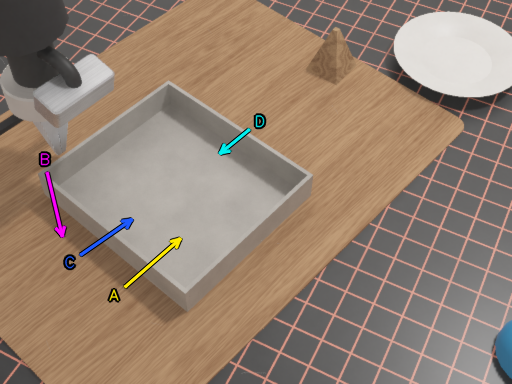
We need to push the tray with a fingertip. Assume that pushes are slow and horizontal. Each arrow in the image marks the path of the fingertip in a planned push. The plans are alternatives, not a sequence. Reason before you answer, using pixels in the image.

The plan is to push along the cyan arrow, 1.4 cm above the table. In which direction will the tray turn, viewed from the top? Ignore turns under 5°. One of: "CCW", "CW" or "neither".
Center of mass: (177, 189)
Path: (248, 129) to (220, 153)
Looking along the push, its line passes 0.2 cm left of the center of mass.
That leaves almost no lever to turn it.
Answer: neither

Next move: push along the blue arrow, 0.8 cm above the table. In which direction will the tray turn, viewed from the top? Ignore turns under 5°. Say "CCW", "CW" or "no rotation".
Center of mass: (177, 189)
Path: (81, 254) to (131, 219)
Looking along the push, its line passes 0.2 cm left of the center of mass.
That leaves almost no lever to turn it.
Answer: no rotation
